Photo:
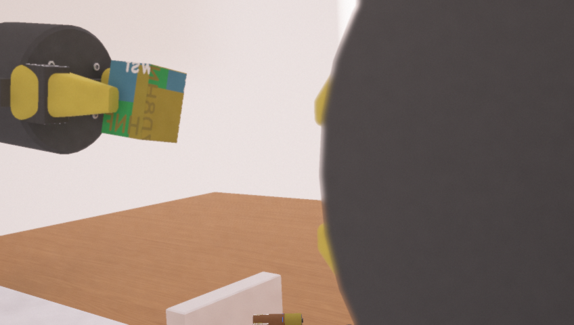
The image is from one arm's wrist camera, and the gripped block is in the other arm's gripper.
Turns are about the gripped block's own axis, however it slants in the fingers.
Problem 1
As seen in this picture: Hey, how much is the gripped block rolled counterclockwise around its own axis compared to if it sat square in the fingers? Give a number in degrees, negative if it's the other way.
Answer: -8

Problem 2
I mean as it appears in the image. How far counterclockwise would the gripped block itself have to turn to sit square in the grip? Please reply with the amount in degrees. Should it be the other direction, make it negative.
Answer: 8

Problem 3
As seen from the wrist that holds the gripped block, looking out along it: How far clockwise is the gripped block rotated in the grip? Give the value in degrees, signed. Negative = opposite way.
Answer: -8

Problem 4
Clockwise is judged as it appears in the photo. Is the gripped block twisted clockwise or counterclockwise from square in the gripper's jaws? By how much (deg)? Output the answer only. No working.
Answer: 8 deg clockwise
